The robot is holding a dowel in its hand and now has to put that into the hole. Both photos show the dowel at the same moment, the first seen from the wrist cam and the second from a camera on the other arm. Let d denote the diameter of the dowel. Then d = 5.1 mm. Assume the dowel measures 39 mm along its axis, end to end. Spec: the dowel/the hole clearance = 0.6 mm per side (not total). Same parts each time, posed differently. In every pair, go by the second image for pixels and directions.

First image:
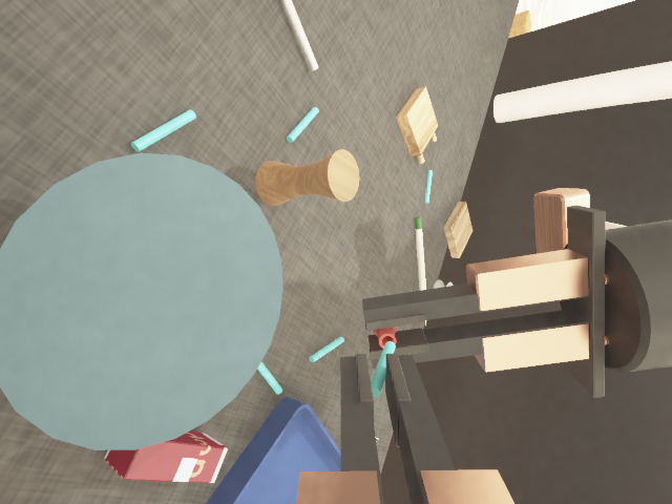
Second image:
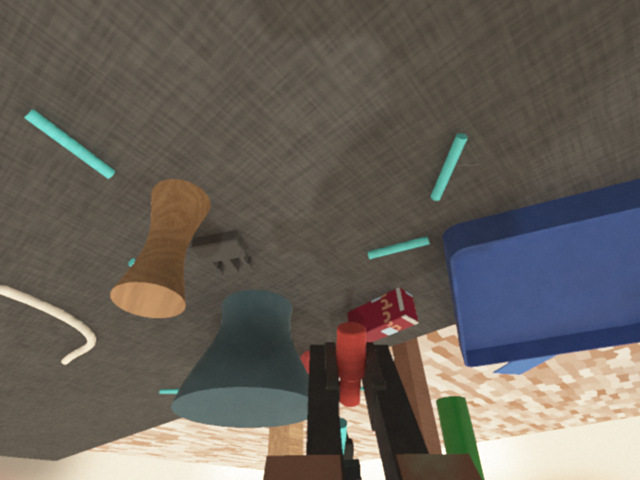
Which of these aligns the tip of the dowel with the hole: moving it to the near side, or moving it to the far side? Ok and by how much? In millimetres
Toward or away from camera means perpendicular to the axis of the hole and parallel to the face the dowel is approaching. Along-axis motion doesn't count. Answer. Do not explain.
far side, 0.6 mm
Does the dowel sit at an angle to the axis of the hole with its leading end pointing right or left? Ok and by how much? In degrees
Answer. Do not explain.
right, 4 deg
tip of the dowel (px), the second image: [341, 422]
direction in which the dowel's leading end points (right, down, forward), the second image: [0.05, -0.88, -0.48]

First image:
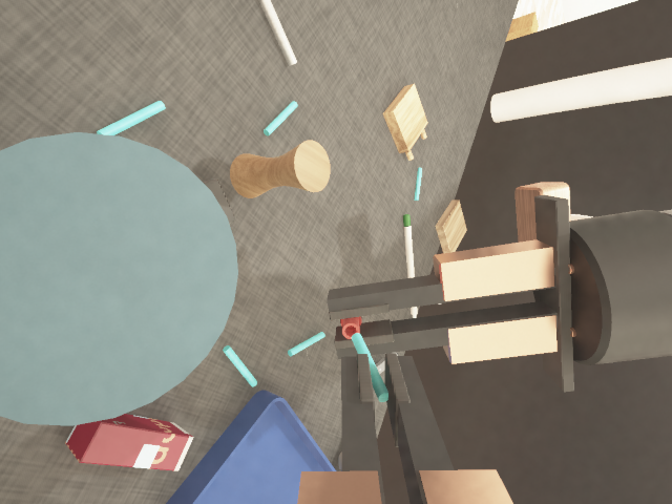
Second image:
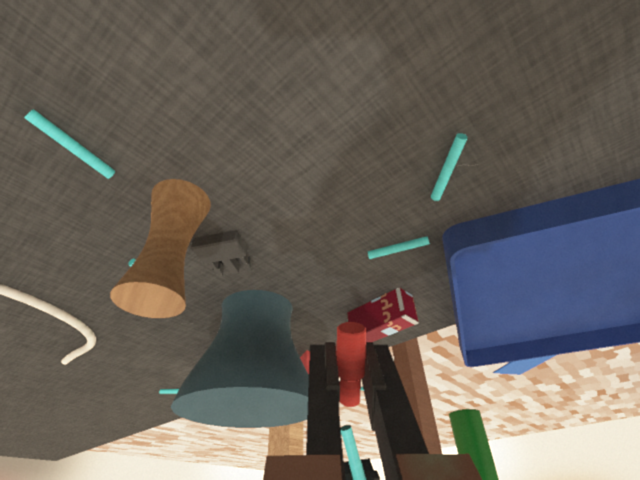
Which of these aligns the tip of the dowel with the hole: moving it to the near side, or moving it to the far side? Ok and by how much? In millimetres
far side, 3.1 mm
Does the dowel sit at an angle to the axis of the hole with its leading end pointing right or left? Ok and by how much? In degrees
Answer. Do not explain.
left, 17 deg
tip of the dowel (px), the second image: [345, 427]
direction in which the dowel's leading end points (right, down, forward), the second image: [-0.26, -0.96, 0.04]

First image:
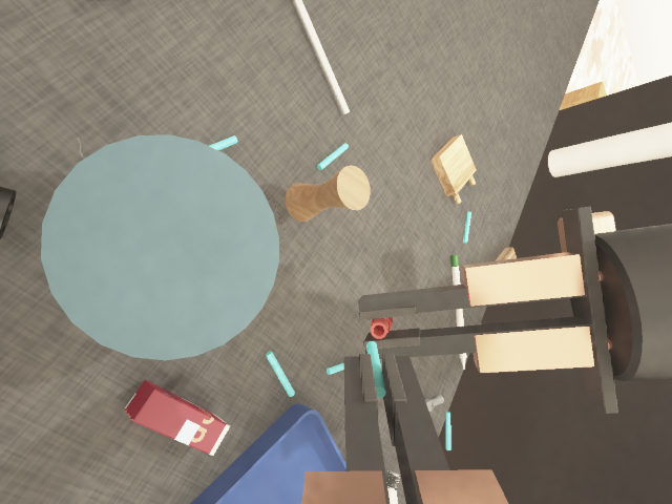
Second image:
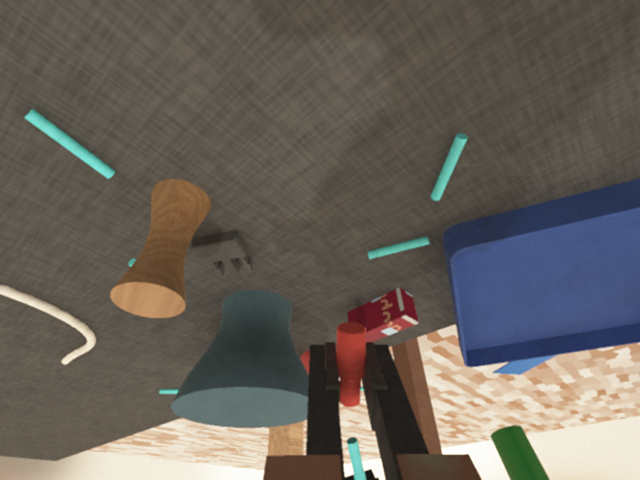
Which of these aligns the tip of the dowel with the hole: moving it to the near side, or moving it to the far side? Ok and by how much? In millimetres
near side, 2.0 mm
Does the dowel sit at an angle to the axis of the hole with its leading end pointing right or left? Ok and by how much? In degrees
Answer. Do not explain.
left, 13 deg
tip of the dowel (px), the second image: [352, 440]
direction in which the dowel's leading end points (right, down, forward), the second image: [-0.21, -0.98, -0.03]

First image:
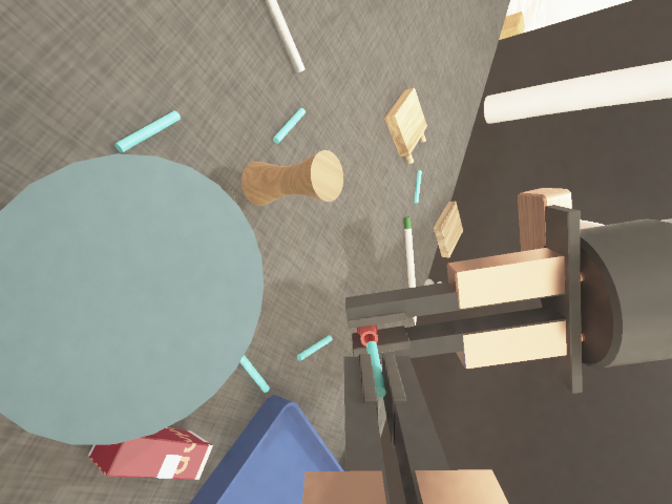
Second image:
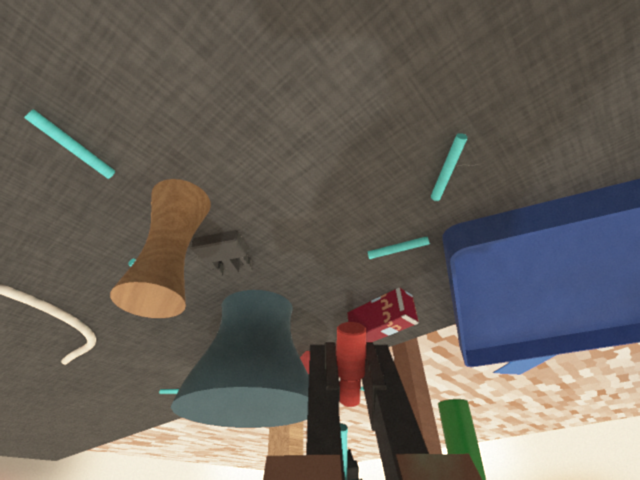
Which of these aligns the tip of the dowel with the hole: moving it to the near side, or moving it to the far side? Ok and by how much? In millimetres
far side, 0.7 mm
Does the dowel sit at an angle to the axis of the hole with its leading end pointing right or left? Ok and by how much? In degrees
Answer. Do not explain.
0 deg
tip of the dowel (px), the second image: [342, 427]
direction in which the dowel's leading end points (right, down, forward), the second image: [0.01, -0.98, -0.21]

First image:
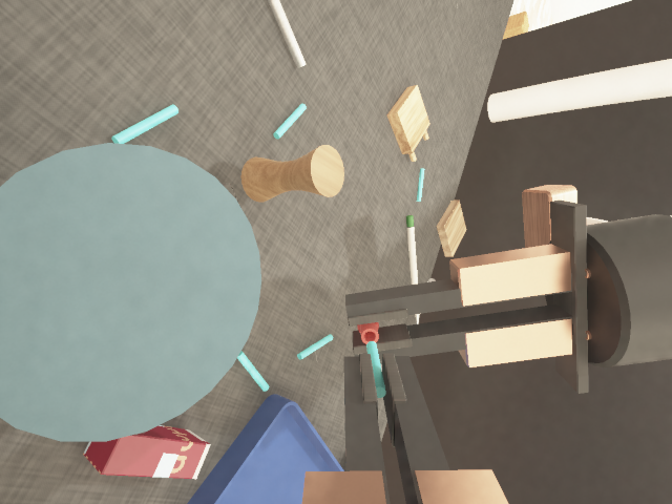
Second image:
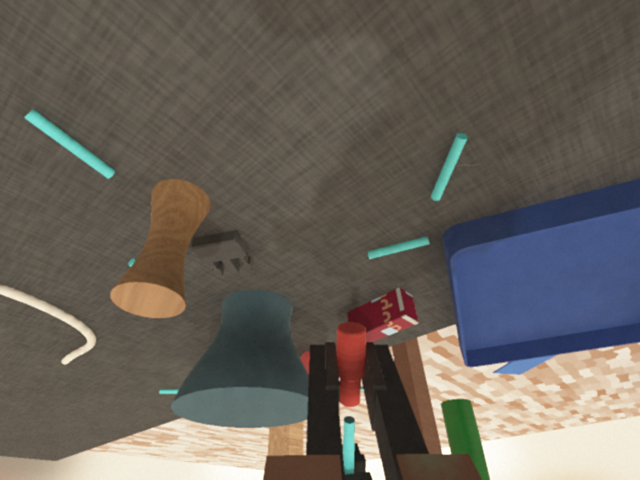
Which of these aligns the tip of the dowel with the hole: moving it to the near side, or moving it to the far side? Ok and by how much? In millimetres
0.0 mm
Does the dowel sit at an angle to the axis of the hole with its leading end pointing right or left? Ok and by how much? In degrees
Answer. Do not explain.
0 deg
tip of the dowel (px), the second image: [349, 419]
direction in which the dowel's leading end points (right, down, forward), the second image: [0.00, -0.98, -0.20]
